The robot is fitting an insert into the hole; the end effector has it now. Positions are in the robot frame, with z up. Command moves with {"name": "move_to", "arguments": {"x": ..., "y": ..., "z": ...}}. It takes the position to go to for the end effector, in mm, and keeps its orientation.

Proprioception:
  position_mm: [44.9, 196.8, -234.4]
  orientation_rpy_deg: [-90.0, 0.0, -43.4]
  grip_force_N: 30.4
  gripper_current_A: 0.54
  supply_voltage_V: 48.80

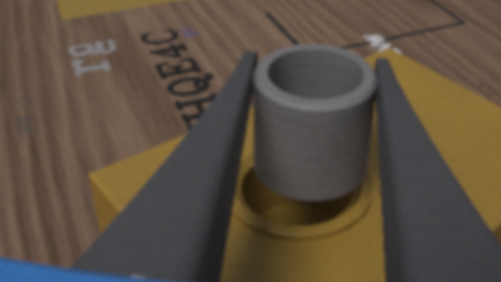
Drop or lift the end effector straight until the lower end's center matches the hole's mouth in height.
{"name": "move_to", "arguments": {"x": 44.9, "y": 196.8, "z": -241.5}}
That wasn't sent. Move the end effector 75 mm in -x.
{"name": "move_to", "arguments": {"x": -30.1, "y": 196.8, "z": -234.4}}
